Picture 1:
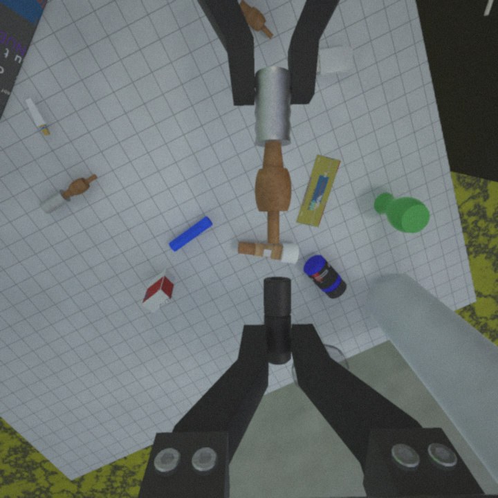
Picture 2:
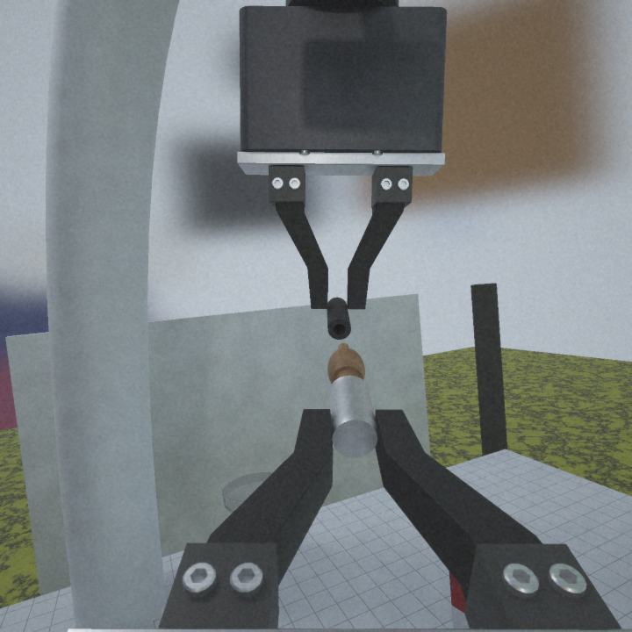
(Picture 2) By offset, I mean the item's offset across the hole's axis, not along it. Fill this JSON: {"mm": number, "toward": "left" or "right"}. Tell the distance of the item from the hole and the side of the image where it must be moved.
{"mm": 1, "toward": "left"}

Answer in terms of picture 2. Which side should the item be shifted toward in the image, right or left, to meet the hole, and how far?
Left, 1 mm

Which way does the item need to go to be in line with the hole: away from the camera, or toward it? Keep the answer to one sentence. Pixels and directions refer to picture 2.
It needs to go toward the camera.
